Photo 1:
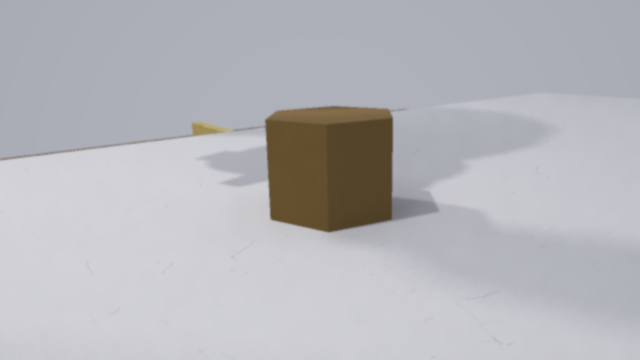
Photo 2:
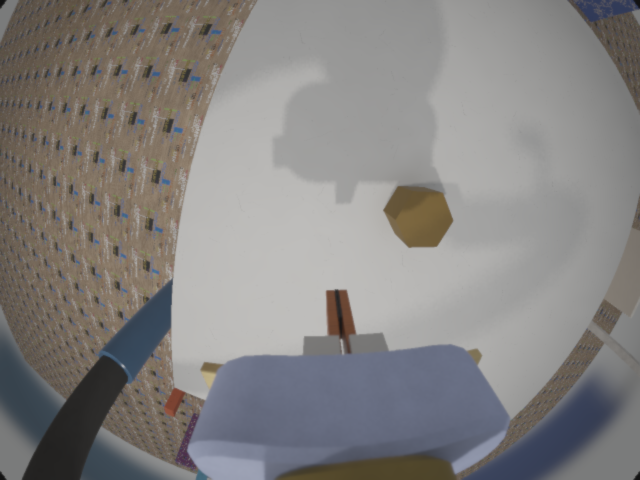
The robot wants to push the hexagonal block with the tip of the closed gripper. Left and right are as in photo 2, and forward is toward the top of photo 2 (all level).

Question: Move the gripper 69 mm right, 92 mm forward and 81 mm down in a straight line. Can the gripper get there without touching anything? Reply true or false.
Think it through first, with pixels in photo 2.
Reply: Path of the gripper's tip: (336, 299) to (408, 155)
Height above the table: 108 mm to 28 mm
Nothing is in the way.
Answer: true
